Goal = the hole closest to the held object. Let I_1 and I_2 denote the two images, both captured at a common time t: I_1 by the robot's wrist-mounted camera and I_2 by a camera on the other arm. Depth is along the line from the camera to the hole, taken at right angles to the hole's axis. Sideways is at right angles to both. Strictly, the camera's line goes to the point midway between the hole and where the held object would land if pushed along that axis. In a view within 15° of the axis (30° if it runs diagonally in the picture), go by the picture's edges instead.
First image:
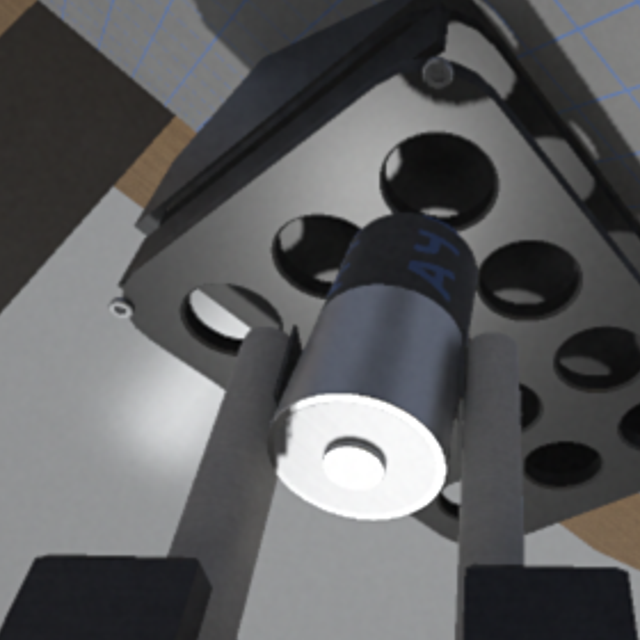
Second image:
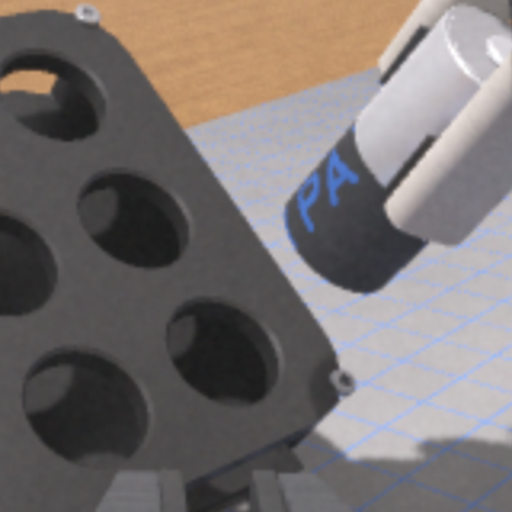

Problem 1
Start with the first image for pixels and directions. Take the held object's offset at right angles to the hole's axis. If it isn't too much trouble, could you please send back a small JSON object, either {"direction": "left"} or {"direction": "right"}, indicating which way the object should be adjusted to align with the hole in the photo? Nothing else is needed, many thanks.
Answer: {"direction": "right"}
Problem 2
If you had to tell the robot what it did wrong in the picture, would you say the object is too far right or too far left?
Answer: I'd say it's too far left.
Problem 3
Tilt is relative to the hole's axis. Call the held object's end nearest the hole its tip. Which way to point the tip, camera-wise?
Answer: Toward the camera.
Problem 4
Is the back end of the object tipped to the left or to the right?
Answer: left
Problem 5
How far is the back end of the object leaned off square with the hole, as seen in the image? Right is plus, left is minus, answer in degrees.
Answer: -5.2°
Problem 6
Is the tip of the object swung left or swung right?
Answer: It's swung right.
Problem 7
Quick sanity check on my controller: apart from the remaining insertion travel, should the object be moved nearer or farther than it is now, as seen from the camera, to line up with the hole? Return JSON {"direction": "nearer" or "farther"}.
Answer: {"direction": "farther"}
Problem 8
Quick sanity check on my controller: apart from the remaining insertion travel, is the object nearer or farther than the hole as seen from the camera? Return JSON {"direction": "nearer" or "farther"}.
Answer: {"direction": "nearer"}
